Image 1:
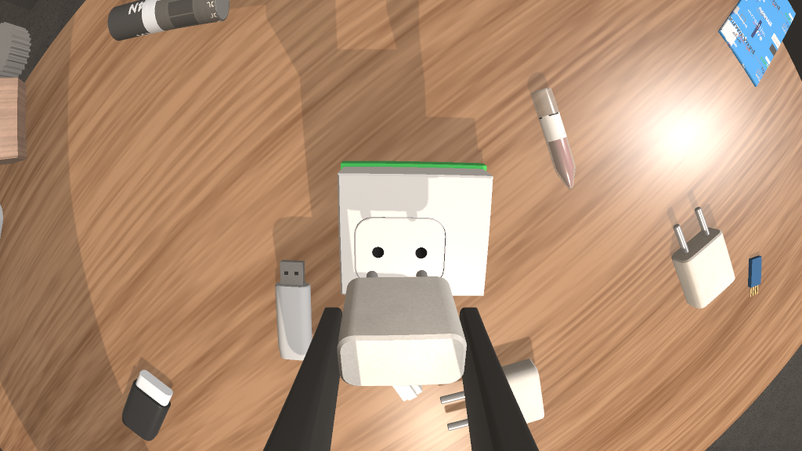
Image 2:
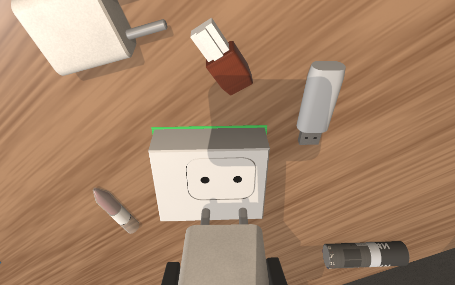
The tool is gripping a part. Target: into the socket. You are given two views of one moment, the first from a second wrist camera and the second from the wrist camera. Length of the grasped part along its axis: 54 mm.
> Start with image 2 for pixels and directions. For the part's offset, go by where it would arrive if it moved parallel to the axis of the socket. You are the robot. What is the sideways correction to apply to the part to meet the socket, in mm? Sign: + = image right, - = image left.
-1.0 mm
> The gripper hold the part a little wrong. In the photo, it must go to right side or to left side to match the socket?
Left side
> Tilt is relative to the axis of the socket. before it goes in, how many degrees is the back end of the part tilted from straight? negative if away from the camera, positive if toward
+4.4°
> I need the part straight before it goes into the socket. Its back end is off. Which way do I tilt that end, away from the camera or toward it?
Away from the camera.
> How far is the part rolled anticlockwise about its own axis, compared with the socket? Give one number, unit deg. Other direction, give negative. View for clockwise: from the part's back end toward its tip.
0.9
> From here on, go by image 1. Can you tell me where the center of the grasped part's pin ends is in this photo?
(396, 274)
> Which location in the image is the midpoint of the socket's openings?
(399, 252)
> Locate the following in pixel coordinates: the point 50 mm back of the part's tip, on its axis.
(401, 355)
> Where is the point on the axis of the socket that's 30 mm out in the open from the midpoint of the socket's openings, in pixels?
(399, 279)
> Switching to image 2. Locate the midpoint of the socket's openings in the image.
(221, 179)
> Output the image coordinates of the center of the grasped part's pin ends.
(224, 210)
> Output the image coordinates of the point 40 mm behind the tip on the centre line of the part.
(223, 277)
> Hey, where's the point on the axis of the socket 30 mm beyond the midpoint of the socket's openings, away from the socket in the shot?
(222, 219)
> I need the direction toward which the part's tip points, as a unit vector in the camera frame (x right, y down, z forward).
[0.00, -0.50, 0.87]
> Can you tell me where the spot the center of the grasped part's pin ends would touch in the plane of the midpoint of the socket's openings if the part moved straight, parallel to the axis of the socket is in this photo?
(223, 179)
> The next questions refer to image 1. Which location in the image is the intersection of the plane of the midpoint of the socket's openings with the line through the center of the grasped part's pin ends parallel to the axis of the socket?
(397, 253)
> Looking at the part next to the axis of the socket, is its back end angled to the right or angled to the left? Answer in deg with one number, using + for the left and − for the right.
-2.0
